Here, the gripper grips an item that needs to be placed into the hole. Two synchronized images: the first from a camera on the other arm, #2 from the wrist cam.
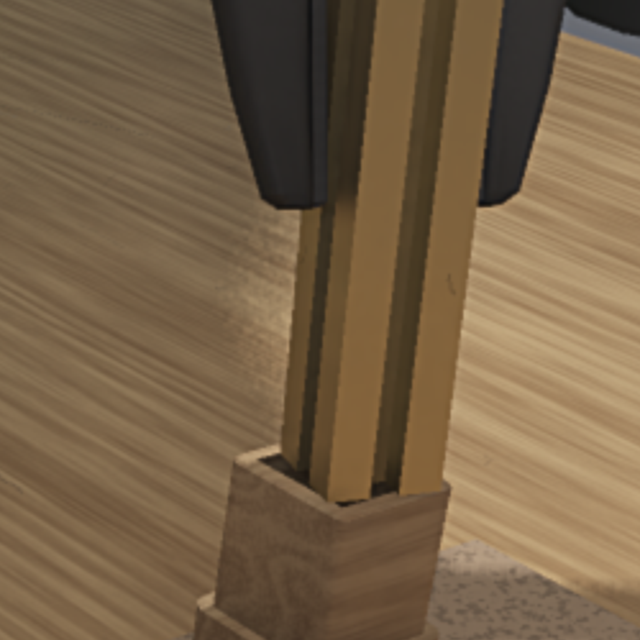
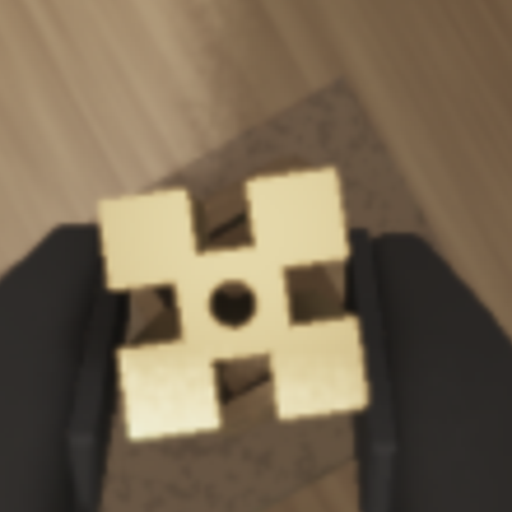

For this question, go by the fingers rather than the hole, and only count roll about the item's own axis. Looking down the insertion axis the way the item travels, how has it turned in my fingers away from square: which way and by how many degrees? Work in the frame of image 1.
Counterclockwise, 10 degrees

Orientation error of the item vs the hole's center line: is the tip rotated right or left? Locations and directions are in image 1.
Right

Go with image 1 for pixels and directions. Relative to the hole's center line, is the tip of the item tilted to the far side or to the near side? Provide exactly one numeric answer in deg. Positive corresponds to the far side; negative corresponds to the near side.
0

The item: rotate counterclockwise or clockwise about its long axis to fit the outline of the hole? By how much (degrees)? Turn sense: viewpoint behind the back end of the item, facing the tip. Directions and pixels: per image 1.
Counterclockwise, 22°

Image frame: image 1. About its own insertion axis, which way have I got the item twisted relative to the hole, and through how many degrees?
Clockwise, through 22 degrees.

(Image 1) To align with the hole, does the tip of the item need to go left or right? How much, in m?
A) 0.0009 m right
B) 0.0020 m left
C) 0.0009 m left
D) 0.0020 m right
B
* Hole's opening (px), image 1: (342, 470)
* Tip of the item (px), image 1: (359, 471)
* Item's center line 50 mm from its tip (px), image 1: (402, 67)
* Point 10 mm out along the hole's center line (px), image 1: (355, 396)
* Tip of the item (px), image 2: (235, 279)
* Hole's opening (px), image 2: (250, 299)
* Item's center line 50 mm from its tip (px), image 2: (233, 297)
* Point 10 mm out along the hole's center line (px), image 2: (245, 301)
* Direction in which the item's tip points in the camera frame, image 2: [0.00, 0.03, 1.00]
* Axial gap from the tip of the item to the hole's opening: 0.0007 m
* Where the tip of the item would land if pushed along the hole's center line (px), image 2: (235, 279)
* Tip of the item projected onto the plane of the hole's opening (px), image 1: (358, 477)

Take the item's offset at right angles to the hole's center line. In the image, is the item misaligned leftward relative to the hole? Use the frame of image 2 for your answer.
Yes
